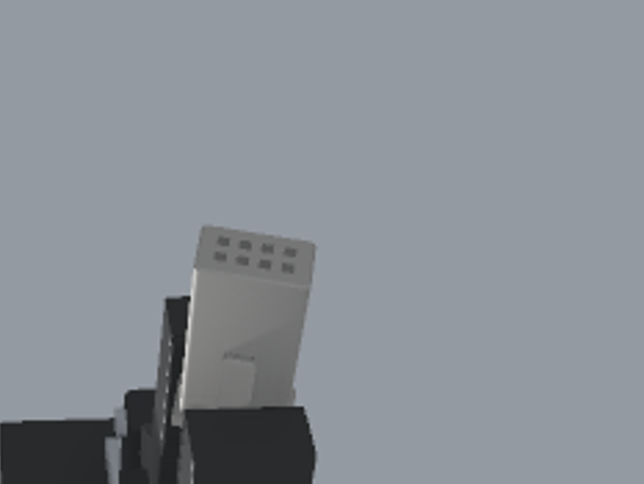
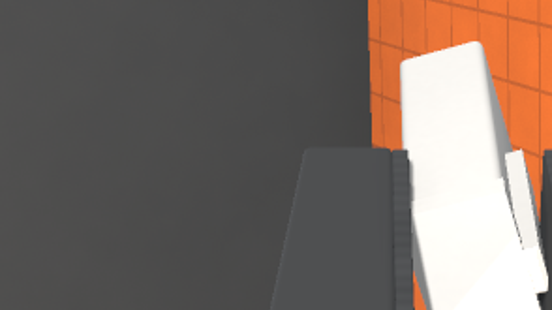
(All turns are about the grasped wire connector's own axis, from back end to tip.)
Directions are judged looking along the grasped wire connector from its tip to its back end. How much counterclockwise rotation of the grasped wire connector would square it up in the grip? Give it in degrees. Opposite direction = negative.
16
